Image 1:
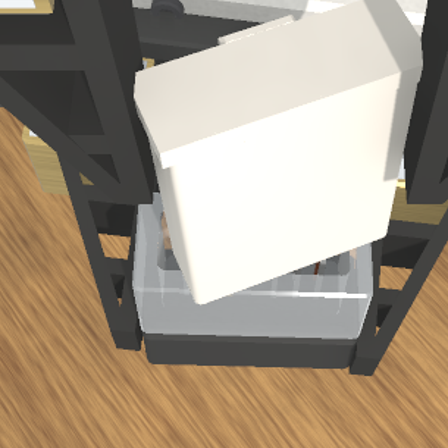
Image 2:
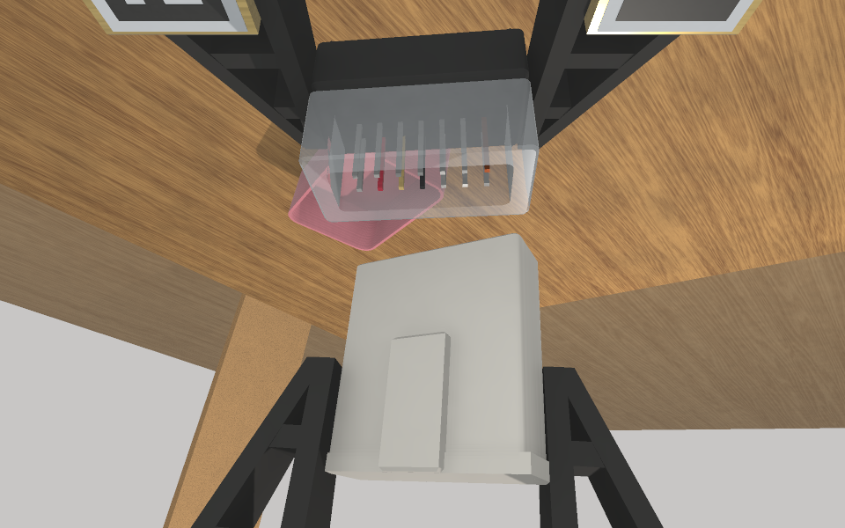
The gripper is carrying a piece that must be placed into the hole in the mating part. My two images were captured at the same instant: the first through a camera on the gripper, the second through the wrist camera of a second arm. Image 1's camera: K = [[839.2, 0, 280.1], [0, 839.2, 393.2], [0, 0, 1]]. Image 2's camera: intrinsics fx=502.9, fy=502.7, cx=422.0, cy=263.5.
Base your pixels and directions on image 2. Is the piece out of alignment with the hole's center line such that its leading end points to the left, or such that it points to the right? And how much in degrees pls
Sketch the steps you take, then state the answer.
Leading end at (444, 263)
20 mm back along its center line: (436, 411)
If it were straight, that would be at (446, 411)
The difference has a component of 10.3 px to the left
At about 8.43 px/mm, that's 10.3 / 8.43 = 1.2 mm
Its rear end leans asin(1.2 / 20) = 3° that way, so its leading end points to the right
=> 3° right

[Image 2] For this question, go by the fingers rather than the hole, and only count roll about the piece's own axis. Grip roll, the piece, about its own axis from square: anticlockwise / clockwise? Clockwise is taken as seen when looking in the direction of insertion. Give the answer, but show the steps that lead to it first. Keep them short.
Across its leading end, its midline runs from (371, 277) to (529, 247)
Square in the fingers, that would run from (358, 261) to (533, 265)
So it's rolled about 23° anticlockwise
=> Anticlockwise

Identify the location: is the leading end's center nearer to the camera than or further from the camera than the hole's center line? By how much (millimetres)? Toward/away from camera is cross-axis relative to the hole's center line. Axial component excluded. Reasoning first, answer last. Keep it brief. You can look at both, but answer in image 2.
Image 2: leading end at (444, 263), hole at (421, 189)
Image 1: leading end at (280, 242), hole at (254, 242)
Let g be the gap along the axis, d the offset away from image 2's camera, and s the offset to the right in image 2
s ≈ 3.1 mm
In image 2 it looks 10.0 mm out along the axis: 0.8 g + 0.6 d - 0.02 s = 10.0
In image 1 it looks 0.2 mm out along the axis: 0.54 g - 0.84 d - 0.02 s = 0.2
Solving: g = 8.6 mm, d = 5.2 mm
=> 5.2 mm further

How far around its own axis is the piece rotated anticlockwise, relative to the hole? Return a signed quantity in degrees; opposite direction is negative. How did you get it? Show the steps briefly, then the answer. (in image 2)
Across its leading end, its midline runs from (371, 277) to (529, 247)
Matched to the hole, that would run from (358, 261) to (533, 265)
So it's rolled about 23° anticlockwise
=> 23
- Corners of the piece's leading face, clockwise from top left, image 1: (171, 248), (357, 181), (388, 236), (197, 307)
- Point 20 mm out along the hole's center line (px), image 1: (260, 139)
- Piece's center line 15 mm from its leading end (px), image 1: (280, 159)
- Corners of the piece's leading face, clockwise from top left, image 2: (355, 264), (518, 230), (539, 262), (386, 288)
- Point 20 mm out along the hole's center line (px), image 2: (419, 326)
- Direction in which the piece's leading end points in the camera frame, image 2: [0.07, -0.88, 0.47]
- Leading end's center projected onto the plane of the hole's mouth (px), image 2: (443, 211)
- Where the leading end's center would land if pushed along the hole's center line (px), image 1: (276, 280)
